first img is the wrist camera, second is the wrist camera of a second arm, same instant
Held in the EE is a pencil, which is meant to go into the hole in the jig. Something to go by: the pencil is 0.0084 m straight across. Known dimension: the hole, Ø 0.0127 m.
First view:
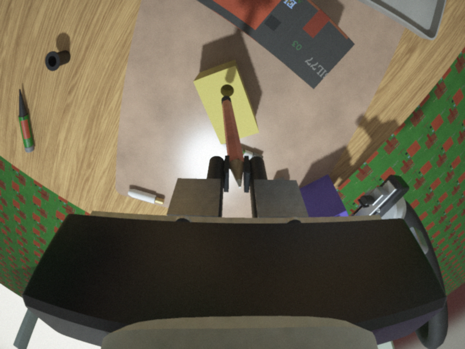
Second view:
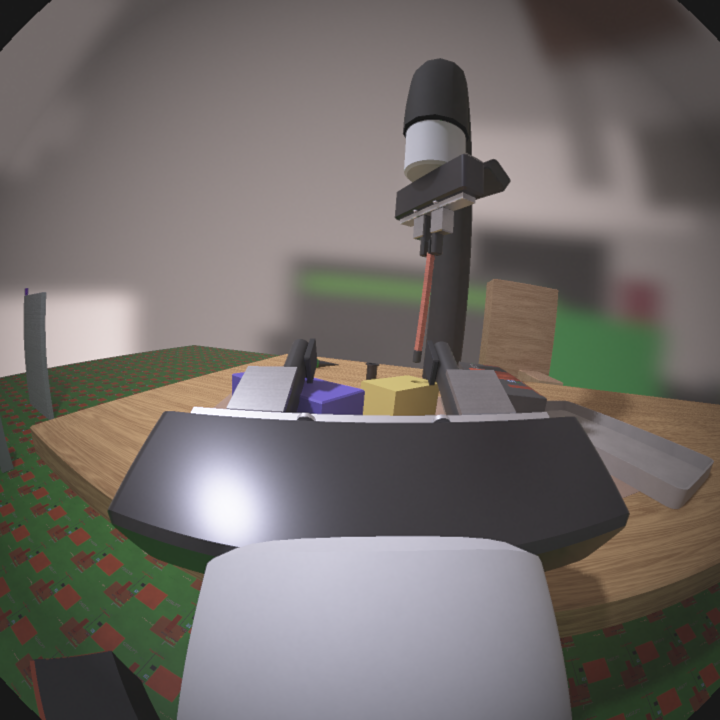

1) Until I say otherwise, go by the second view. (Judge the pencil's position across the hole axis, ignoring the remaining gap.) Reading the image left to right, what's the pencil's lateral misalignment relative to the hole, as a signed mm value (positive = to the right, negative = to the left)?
-2.9 mm
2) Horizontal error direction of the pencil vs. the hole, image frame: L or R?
L
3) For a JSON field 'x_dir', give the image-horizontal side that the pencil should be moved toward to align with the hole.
right
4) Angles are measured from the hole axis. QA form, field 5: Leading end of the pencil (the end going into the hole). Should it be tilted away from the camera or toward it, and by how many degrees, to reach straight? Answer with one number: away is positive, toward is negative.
-3.5°
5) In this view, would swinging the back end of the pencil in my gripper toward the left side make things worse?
No
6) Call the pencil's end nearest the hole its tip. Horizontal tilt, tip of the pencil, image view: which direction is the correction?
Right
